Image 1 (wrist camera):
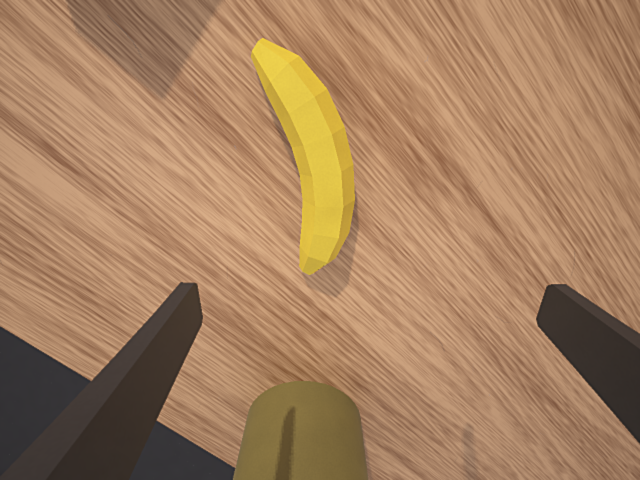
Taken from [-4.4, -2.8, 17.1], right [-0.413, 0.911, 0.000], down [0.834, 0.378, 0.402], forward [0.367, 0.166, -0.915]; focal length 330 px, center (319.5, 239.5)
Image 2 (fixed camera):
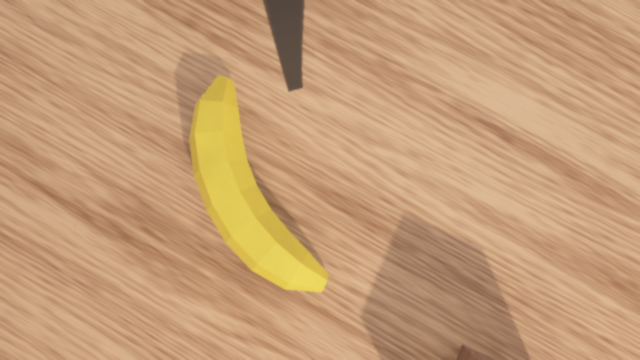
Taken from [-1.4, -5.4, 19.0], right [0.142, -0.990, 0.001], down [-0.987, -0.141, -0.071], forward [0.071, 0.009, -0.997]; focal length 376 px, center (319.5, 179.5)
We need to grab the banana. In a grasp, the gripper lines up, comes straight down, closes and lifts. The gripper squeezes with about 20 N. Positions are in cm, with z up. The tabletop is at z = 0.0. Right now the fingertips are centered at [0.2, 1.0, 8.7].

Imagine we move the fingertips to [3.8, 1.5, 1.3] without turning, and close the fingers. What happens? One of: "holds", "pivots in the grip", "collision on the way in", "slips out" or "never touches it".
slips out

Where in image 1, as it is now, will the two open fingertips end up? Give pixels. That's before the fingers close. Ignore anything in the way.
[235, 276] and [423, 277]
